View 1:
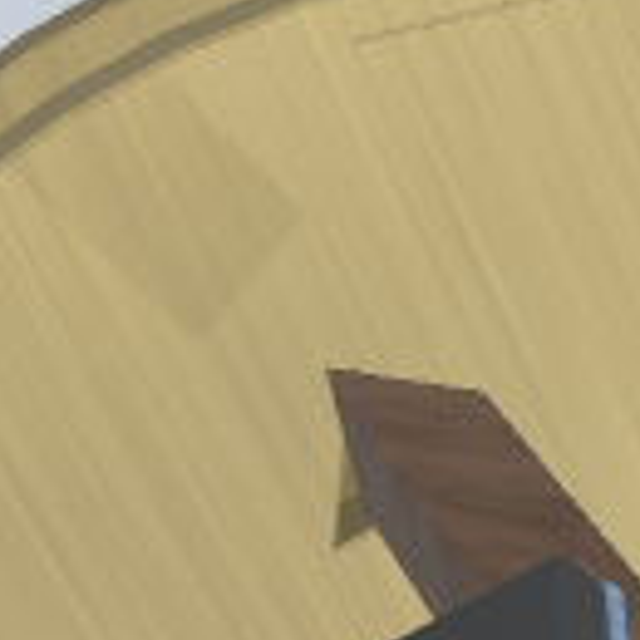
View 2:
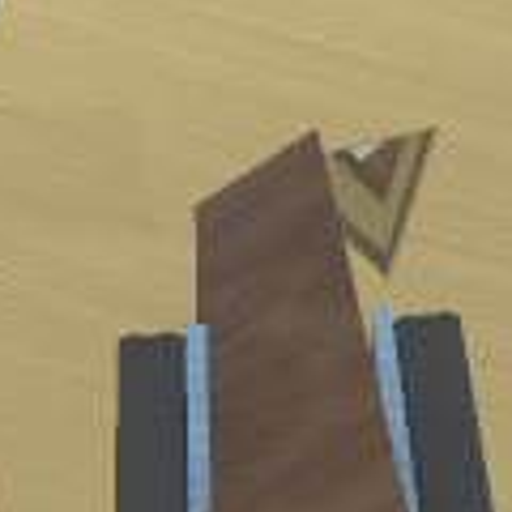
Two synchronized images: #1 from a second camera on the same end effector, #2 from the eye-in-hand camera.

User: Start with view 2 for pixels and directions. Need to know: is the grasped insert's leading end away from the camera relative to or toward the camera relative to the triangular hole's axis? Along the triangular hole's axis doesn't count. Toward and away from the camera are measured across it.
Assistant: toward
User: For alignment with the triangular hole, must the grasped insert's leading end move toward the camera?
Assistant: no
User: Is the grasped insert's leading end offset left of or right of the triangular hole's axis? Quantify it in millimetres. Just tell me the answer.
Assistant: left, 5.3 mm
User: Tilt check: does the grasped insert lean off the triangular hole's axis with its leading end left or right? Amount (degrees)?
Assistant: left, 6°
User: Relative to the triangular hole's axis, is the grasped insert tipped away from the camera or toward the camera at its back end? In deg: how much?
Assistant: away, 1°
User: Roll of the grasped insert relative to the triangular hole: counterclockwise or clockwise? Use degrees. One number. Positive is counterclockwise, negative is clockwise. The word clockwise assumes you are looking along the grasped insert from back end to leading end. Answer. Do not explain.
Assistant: 20
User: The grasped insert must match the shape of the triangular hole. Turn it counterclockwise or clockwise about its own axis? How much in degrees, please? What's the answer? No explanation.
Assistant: clockwise, 20°
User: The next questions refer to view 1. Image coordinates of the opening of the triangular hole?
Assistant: (399, 462)
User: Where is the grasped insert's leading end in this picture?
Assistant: (391, 423)
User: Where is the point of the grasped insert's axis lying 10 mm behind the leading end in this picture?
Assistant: (455, 513)
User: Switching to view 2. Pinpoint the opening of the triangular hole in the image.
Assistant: (363, 194)
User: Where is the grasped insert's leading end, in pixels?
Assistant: (279, 198)
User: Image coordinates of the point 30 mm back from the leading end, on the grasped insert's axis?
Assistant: (312, 415)
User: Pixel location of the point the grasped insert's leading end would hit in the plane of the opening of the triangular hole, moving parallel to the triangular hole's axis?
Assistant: (283, 170)
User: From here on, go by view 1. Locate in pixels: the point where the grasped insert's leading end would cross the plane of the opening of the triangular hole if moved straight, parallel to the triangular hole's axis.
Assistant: (362, 384)
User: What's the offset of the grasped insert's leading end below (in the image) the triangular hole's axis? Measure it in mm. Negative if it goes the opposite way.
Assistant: -5.0
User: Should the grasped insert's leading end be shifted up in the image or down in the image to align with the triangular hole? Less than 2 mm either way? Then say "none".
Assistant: down
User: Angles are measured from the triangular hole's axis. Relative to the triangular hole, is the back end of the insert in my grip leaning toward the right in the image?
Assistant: Yes
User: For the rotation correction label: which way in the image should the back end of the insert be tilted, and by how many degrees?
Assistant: Left, 2°
